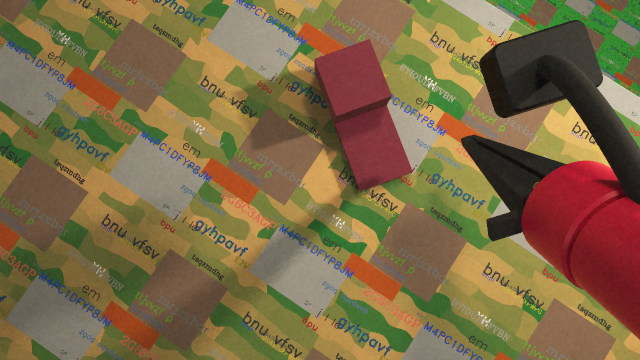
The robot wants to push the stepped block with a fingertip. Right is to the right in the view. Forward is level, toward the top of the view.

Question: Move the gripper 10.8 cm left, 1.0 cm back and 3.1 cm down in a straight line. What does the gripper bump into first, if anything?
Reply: Nothing
